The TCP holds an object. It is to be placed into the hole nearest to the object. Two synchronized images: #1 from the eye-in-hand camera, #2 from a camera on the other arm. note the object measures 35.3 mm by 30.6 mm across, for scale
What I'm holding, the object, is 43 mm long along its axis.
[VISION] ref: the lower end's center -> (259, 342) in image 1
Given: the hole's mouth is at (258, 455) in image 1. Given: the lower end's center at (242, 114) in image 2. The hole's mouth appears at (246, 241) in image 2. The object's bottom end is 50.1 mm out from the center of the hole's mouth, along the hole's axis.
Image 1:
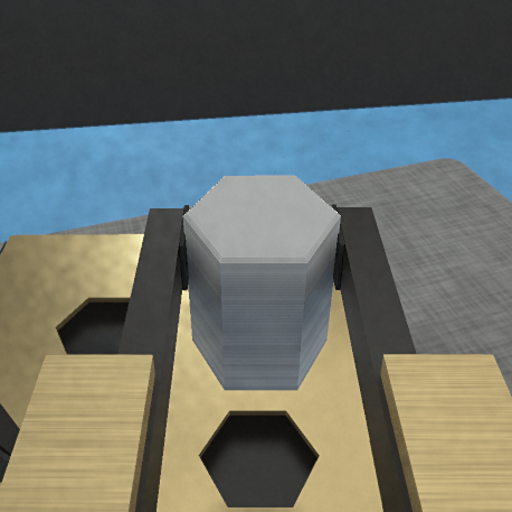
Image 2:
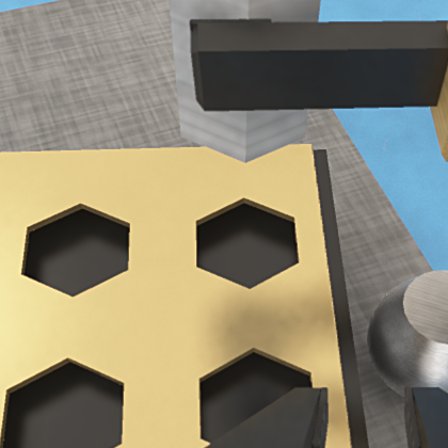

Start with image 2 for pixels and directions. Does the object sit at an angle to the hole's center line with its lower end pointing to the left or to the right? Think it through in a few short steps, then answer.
Lower end at (242, 114)
20 mm back along its center line: (242, 43)
If it were straight, that would be at (238, 43)
The difference has a component of 4.0 px to the right
At about 4.39 px/mm, that's 4.0 / 4.39 = 0.9 mm
Its top leans asin(0.9 / 20) = 3° that way, so its lower end points to the left
=> Left
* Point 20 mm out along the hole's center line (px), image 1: (259, 414)
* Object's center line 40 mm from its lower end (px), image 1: (261, 224)
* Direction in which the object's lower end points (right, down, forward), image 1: [0.01, 0.82, 0.57]
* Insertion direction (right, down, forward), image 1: [0.02, 0.84, 0.54]
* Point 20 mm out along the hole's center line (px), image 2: (244, 197)
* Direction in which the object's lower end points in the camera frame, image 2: [-0.10, 0.47, 0.88]
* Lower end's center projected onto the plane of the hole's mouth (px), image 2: (247, 242)
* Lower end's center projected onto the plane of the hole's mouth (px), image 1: (258, 456)
